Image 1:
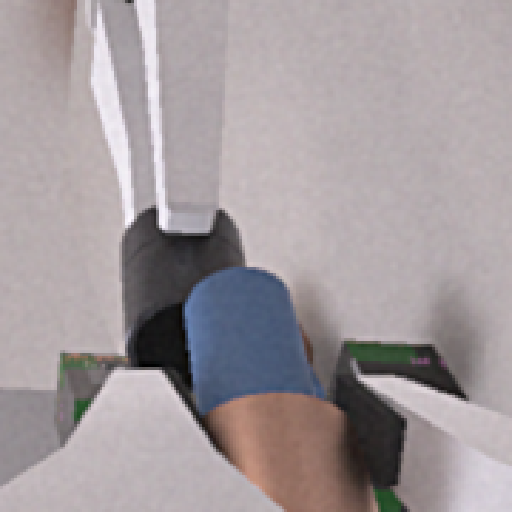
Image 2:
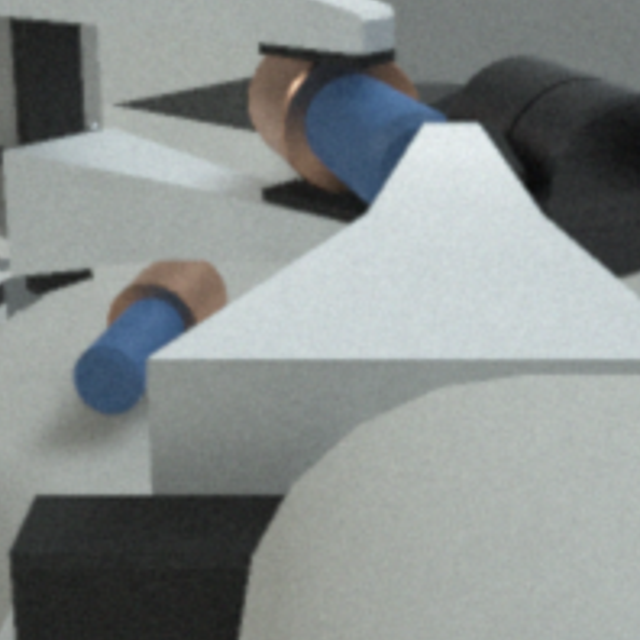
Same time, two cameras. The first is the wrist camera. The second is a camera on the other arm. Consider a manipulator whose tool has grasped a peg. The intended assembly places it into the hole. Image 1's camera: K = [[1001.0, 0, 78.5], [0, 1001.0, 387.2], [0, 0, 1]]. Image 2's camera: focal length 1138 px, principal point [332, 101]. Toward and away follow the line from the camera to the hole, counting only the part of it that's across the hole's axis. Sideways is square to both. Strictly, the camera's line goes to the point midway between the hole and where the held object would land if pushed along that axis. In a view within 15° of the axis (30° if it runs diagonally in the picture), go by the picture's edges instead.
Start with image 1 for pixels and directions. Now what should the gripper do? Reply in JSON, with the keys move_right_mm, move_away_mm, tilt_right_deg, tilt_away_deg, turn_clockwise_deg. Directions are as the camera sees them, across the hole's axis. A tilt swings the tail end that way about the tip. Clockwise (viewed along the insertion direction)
{"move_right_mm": -8.7, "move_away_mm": 11.8, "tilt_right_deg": 0, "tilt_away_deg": -2, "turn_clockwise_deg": 0}
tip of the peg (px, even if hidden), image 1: [236, 300]
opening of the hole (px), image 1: [192, 346]
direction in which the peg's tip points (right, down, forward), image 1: [-0.01, -0.72, 0.70]
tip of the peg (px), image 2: [422, 171]
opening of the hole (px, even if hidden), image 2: [516, 134]
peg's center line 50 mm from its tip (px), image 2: [327, 106]
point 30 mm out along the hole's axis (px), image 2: [435, 94]
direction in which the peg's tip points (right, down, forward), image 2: [0.29, 0.19, -0.94]
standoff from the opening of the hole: 3.5 mm
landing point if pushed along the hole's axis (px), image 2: [431, 177]
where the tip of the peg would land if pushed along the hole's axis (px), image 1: [234, 287]
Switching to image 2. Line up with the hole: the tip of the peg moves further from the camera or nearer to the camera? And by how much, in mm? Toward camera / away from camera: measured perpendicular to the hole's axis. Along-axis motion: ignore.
further, 8.9 mm
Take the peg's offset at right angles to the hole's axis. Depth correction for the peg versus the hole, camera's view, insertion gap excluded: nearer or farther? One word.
farther
